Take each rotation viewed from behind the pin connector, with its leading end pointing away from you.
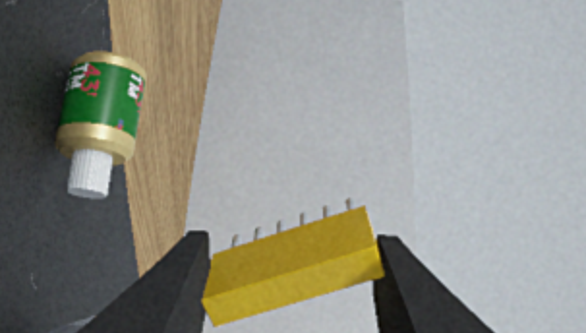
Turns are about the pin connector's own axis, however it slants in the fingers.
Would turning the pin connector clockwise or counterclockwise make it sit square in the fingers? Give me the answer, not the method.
Clockwise
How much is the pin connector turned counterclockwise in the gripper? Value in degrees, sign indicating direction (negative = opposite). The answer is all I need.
21
